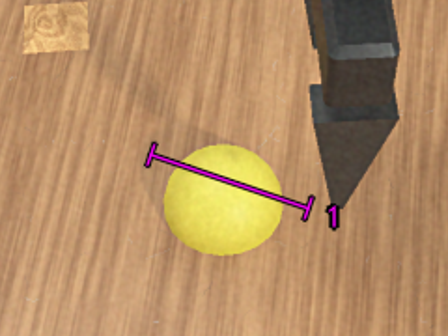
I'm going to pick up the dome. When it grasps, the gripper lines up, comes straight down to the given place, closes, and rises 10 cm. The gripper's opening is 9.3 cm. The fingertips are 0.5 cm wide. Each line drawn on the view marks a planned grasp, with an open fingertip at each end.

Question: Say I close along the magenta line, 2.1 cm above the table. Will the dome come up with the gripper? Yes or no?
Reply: No
